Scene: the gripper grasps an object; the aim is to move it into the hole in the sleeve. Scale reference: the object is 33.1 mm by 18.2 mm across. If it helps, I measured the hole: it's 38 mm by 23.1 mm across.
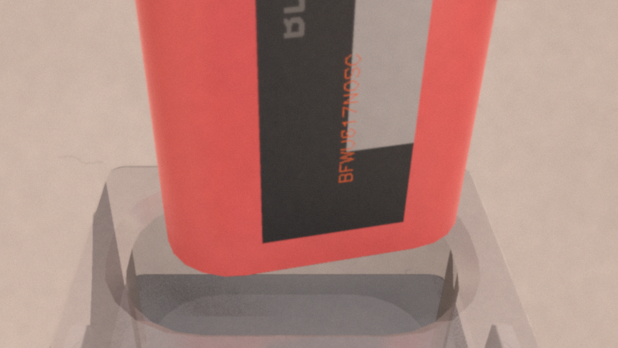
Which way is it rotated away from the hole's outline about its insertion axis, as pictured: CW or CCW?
CCW

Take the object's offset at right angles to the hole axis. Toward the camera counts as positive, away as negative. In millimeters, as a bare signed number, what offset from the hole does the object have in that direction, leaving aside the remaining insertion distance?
-2.8

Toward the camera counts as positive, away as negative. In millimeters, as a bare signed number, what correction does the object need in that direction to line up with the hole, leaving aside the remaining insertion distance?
2.8

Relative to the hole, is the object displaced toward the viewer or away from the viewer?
Away from the viewer

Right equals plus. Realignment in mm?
-2.0 mm

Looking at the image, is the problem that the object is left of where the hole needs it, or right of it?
It's right of it.
